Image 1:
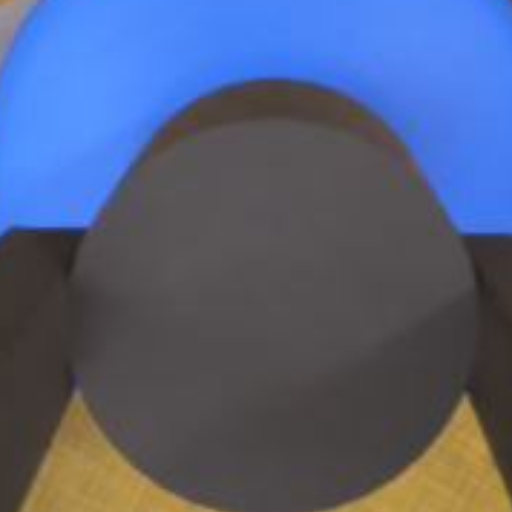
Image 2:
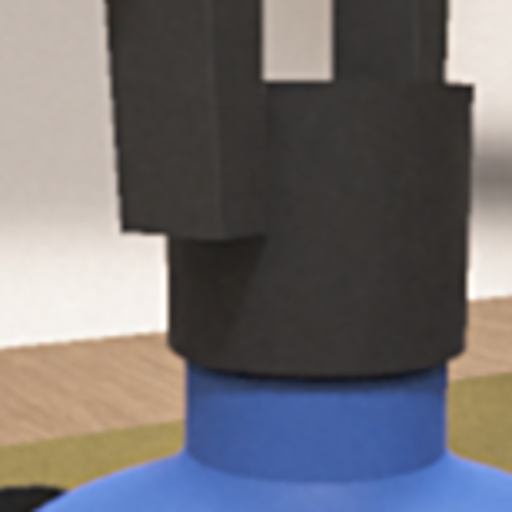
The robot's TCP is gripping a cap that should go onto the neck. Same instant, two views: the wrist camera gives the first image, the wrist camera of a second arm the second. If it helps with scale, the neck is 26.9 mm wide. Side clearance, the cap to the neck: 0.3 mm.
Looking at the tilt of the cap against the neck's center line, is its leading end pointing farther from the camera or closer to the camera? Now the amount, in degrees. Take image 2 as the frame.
0 deg
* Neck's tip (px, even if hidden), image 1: (275, 232)
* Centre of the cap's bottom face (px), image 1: (275, 234)
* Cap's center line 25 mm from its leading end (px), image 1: (273, 319)
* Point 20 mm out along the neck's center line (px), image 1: (274, 295)
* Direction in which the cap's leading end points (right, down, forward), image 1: [-0.03, -0.13, 0.99]
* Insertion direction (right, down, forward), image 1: [-0.03, -0.13, 0.99]
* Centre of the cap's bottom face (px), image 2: (316, 345)
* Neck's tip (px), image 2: (316, 356)
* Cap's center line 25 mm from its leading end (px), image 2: (318, 94)
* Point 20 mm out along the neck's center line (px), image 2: (317, 157)
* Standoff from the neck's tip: 1.1 mm
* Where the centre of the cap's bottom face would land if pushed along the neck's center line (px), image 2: (316, 356)
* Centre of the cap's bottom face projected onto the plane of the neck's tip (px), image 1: (275, 231)
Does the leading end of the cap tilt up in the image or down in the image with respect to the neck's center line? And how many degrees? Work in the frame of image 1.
0 deg
